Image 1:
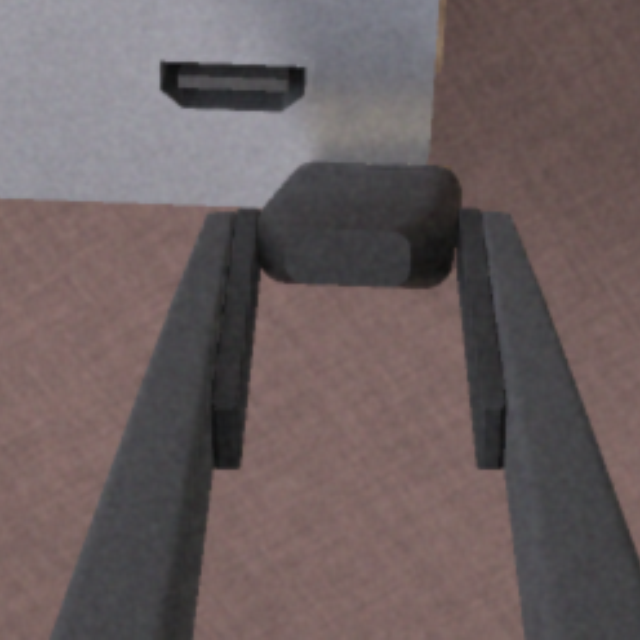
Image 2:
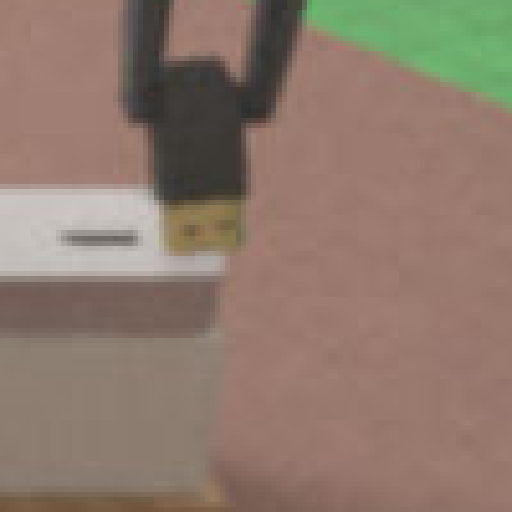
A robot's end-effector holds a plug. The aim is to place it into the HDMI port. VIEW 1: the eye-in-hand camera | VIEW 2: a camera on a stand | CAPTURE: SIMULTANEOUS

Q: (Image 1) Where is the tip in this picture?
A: (382, 185)

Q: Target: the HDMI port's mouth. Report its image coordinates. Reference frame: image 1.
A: (232, 87)

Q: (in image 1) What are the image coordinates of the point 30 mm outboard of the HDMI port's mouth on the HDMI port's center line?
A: (206, 240)

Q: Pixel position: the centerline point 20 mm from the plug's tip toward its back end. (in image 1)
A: (363, 224)

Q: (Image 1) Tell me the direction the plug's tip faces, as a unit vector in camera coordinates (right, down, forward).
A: [0.10, -0.03, 0.99]

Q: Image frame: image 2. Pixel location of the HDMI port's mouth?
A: (101, 239)

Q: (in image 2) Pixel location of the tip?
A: (204, 251)

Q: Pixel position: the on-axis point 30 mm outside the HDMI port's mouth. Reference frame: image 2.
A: (124, 85)

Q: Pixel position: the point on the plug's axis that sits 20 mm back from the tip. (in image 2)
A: (196, 137)

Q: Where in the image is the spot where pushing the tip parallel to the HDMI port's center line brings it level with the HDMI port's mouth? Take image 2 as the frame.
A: (202, 264)

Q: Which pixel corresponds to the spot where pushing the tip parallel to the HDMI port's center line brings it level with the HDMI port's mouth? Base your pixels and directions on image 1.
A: (382, 172)

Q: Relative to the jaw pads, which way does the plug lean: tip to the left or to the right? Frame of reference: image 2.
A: right

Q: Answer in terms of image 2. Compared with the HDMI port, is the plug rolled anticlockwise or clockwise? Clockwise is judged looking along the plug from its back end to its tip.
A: anticlockwise

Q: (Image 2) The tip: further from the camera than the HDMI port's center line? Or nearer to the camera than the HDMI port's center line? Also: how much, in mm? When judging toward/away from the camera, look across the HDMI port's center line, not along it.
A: 3.0 mm nearer

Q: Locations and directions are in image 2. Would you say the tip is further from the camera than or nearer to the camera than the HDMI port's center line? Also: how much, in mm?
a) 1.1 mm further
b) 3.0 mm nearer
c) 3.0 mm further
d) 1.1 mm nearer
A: b

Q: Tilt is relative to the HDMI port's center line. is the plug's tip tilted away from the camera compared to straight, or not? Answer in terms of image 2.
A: no

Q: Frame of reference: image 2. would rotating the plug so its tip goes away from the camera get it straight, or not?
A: yes

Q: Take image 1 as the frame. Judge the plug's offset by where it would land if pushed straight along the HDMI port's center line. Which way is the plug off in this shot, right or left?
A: It's off to the right.

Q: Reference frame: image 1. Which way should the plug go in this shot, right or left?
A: It should go left.
